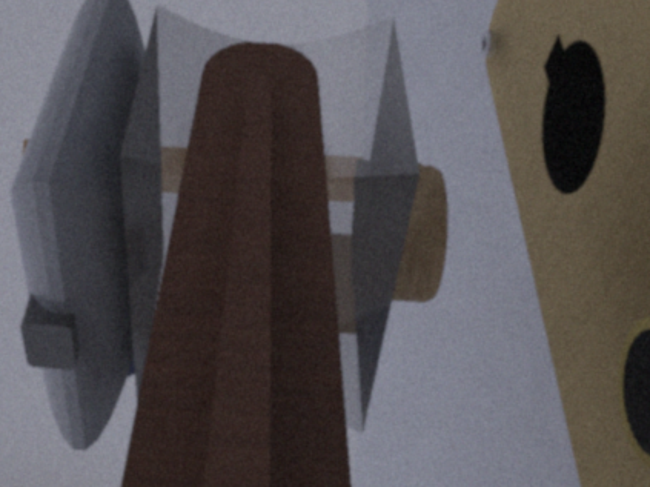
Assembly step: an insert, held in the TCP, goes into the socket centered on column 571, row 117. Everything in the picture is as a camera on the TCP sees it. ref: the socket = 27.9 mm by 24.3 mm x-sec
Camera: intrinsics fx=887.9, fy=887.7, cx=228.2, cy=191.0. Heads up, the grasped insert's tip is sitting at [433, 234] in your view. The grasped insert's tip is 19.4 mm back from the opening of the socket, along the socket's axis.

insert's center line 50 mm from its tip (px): [129, 216]
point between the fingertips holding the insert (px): [253, 192]
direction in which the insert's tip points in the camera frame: [1.00, 0.06, -0.03]
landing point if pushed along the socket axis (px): [550, 240]
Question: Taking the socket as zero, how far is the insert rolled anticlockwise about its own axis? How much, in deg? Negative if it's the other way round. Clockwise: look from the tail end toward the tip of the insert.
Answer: 11
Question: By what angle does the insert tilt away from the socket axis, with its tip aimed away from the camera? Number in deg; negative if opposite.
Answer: -3
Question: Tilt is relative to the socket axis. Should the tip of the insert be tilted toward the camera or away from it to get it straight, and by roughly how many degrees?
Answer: Away from the camera, 3°
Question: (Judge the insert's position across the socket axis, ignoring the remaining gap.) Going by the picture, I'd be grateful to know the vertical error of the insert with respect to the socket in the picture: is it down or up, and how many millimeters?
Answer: Down, 19.8 mm
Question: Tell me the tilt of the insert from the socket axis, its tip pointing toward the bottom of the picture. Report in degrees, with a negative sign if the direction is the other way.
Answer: 0
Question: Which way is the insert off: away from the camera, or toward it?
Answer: away
